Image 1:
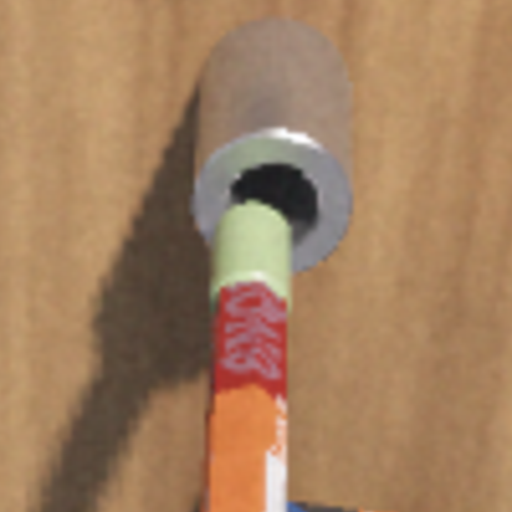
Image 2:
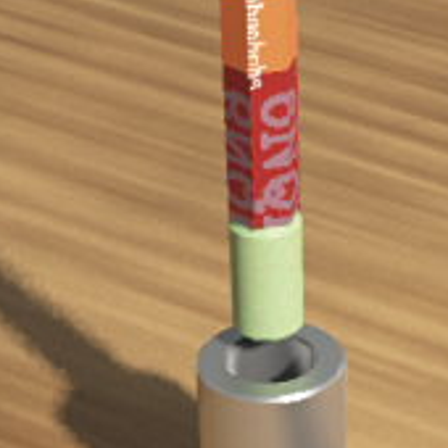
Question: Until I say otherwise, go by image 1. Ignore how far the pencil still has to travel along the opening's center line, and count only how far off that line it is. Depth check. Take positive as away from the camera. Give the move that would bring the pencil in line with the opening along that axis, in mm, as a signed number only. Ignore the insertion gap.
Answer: -1.6
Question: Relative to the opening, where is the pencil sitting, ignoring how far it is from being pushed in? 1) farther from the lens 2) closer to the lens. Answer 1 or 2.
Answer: 1
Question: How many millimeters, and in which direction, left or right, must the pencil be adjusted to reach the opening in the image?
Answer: 2.1 mm, right
